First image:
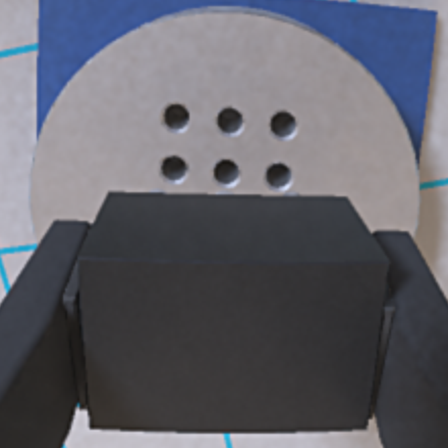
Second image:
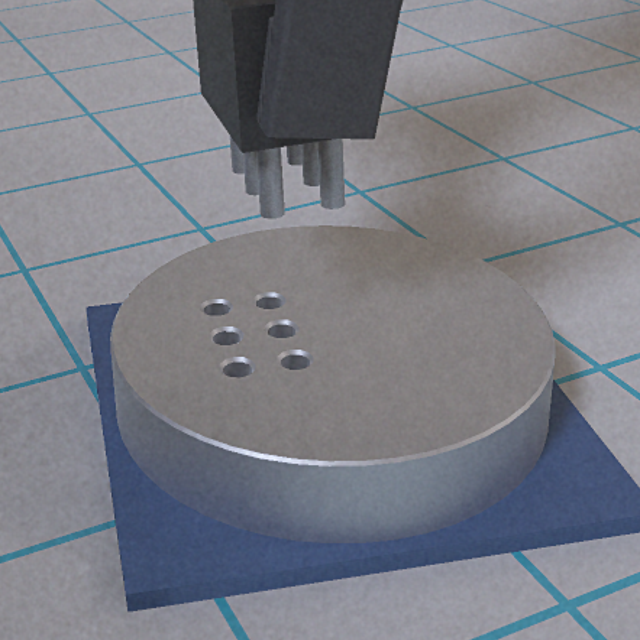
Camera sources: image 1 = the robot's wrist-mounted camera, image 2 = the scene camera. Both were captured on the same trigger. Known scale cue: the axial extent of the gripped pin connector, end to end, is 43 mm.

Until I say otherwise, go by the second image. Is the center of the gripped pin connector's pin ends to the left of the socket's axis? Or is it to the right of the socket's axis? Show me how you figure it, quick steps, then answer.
Leading end at [286, 186], socket at [254, 332]
Gap along the axis ≈ 33.3 mm
Pushed straight in, it lands at [288, 327]
Its miss has a component of 34.2 px to the right
Scale that way ≈ 4.7 px/mm
Offset = 34.2 / 4.7 = 7.3 mm
So: Right

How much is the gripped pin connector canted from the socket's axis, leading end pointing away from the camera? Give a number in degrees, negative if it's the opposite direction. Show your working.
If it were straight, the gripped pin connector would be seen about 65° from end-on
It's seen about 67° from end-on
Its back end leans 67 - 65 = 2° further from the camera, so its leading end points nearer to the camera
So: -2
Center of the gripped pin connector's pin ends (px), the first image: [223, 234]
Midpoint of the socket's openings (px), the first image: [227, 147]
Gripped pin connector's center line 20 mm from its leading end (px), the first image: [226, 279]
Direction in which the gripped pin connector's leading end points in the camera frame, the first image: [-0.05, -0.21, 0.98]
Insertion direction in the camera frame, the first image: [-0.01, -0.24, 0.97]
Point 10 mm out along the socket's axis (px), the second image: [252, 291]
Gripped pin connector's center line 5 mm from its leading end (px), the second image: [284, 163]
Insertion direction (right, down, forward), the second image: [0.05, 0.91, 0.41]
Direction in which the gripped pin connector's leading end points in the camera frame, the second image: [0.09, 0.93, 0.37]
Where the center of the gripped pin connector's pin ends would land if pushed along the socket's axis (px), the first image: [227, 179]

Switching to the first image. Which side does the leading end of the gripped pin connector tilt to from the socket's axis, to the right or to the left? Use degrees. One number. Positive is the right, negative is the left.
-2

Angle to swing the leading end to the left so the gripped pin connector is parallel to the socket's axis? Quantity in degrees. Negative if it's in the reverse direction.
-2
